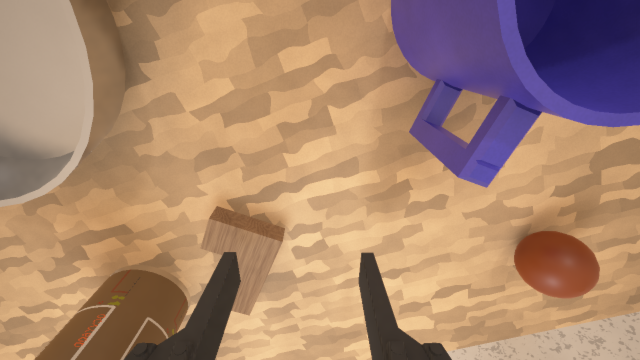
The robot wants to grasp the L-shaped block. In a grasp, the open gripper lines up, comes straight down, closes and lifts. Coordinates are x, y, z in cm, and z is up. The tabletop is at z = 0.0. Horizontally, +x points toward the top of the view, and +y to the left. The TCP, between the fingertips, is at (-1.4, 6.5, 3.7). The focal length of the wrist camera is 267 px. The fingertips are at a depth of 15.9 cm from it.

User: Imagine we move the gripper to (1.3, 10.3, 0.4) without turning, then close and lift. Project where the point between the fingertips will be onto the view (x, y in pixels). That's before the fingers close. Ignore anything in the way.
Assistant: (244, 199)

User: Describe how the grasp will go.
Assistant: It slips out as the fingers close.

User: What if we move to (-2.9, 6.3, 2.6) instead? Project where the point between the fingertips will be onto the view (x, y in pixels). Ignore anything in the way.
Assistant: (304, 271)

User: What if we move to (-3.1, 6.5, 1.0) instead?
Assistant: (302, 257)

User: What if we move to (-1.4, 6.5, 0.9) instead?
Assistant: (301, 237)

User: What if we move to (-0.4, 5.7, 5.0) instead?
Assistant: (312, 270)

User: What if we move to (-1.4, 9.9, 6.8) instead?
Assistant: (226, 314)

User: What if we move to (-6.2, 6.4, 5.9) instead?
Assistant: (302, 353)

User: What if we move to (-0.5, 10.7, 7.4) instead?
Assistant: (201, 311)
